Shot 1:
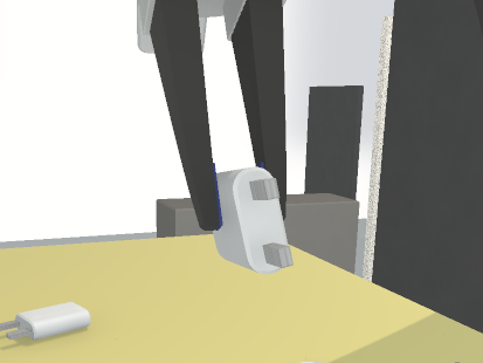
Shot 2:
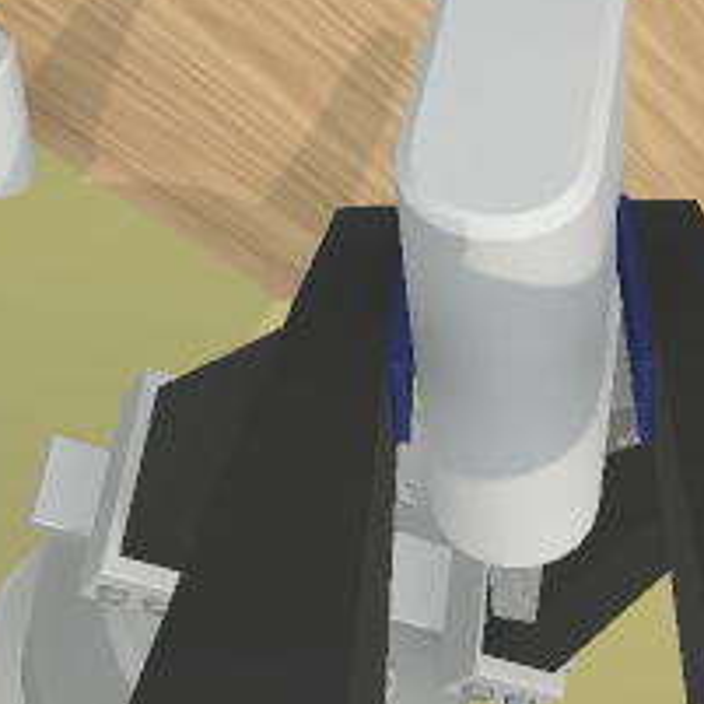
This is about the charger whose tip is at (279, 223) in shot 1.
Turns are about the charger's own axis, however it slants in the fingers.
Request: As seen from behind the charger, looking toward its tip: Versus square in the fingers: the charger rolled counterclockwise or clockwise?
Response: Clockwise

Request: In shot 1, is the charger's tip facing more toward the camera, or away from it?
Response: Toward

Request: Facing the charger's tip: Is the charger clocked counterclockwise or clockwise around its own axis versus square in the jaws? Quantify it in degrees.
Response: Counterclockwise, 9.7°

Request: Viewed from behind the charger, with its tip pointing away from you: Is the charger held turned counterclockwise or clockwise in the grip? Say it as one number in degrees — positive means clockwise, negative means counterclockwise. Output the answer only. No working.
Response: 9.7
